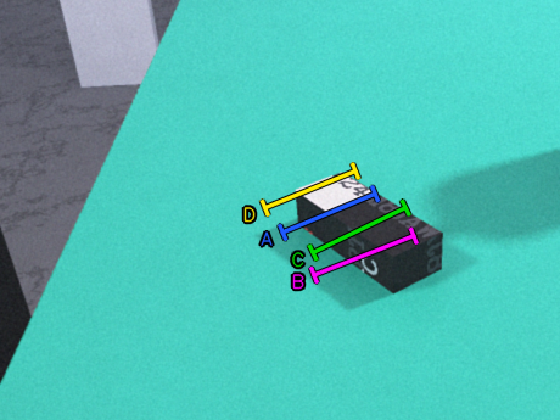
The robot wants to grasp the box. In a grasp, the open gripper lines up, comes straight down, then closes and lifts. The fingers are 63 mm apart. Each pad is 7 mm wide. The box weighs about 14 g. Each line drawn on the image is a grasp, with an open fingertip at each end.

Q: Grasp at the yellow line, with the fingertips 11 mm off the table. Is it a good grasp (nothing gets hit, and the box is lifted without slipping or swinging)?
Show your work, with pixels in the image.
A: Open fingertips: (265, 207) and (355, 171)
Way in: clear.
Between the pads: nothing. They close 7 mm to the side of it.
Answer: No.
